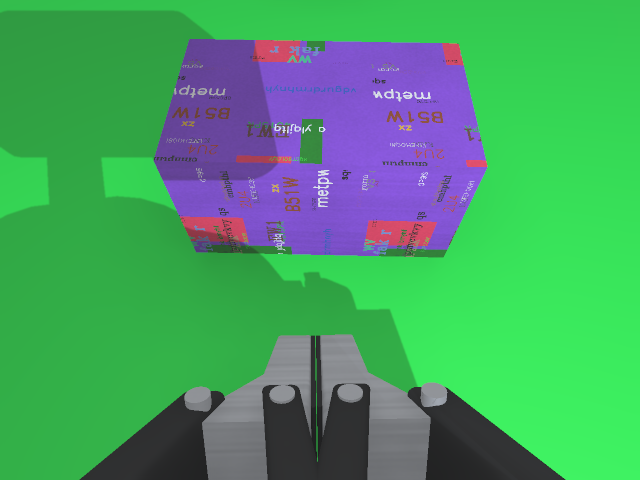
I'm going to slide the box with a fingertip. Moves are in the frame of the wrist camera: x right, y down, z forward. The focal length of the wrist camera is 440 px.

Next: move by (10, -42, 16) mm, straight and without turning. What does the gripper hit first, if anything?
The box
